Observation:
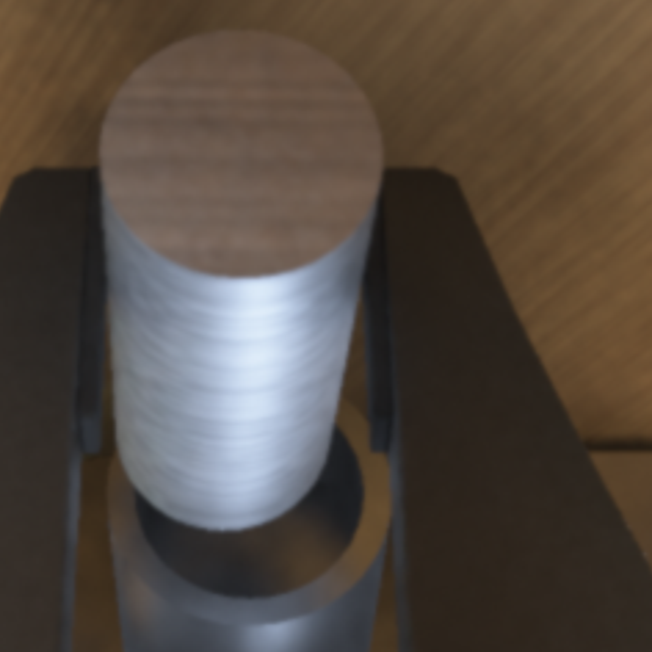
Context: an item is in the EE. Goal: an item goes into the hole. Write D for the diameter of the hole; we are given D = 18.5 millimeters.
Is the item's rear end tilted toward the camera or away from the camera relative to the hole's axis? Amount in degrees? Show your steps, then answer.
If it were straight, the item would be seen about 26° from end-on
It's seen about 21° from end-on
Its rear end leans 26 - 21 = 5° toward the camera, so its tip points away from the camera
Answer: toward, 5°
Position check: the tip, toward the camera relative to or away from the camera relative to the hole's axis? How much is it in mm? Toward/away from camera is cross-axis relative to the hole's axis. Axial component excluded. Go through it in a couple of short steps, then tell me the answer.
Tip at (223, 426), hole at (249, 490)
Gap along the axis ≈ 7.1 mm
Pushed straight in, it lands at (223, 466)
Its miss has a component of 24.0 px away from the camera
Scale that way ≈ 11.36 px/mm
Offset = 24.0 / 11.36 = 2.1 mm
Answer: away, 2.1 mm
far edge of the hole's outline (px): (250, 387)
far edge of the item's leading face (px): (224, 328)
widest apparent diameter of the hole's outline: 230 px
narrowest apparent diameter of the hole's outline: 209 px
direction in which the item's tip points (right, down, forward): [-0.03, 0.45, 0.89]
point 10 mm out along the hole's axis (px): (250, 435)
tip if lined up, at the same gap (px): (250, 451)
